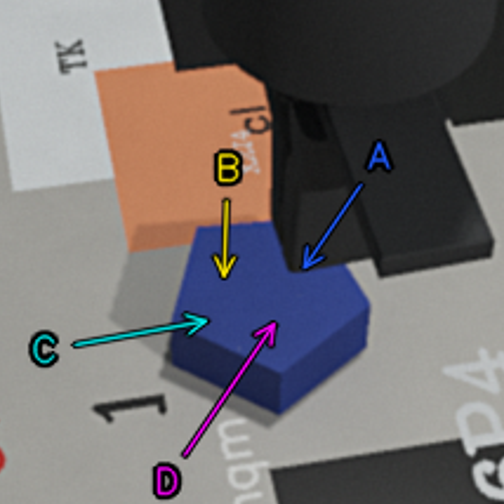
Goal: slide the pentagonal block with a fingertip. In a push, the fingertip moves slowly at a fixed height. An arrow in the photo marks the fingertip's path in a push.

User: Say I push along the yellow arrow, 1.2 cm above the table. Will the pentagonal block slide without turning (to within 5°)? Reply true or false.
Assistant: false
